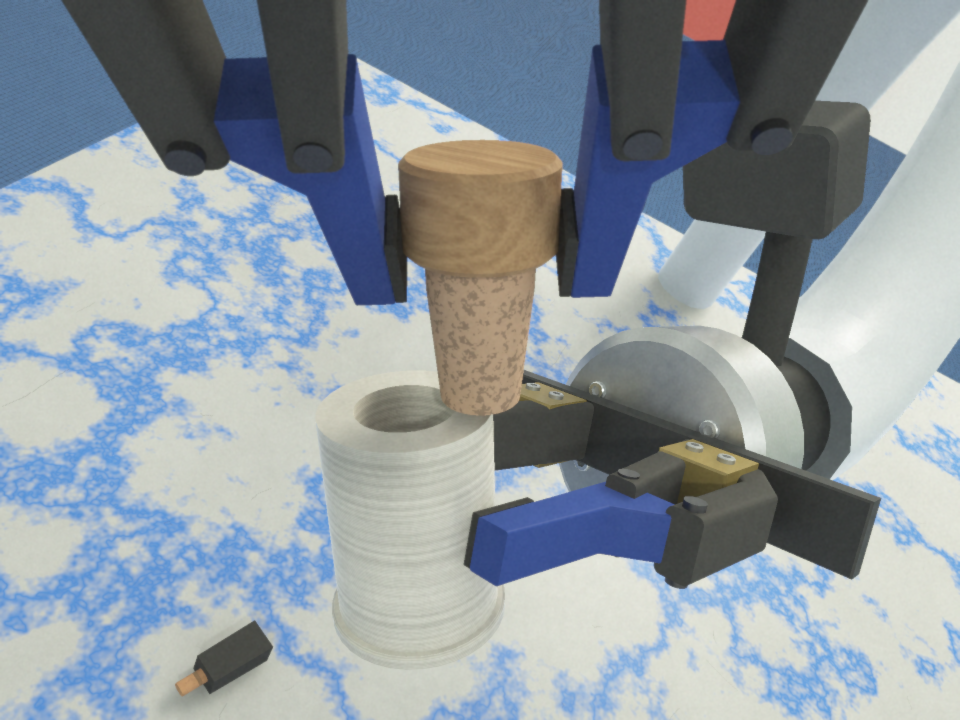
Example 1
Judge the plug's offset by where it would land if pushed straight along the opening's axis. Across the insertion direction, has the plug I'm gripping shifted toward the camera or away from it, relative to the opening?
It has shifted toward the camera.
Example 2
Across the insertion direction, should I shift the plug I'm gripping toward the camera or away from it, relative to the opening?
I should shift it away from the camera.
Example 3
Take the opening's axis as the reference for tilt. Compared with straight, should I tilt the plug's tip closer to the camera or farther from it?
Closer to the camera.
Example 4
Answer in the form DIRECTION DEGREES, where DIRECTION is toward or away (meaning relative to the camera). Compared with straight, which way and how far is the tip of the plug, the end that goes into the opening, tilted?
away 4
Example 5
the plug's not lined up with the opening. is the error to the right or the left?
to the right
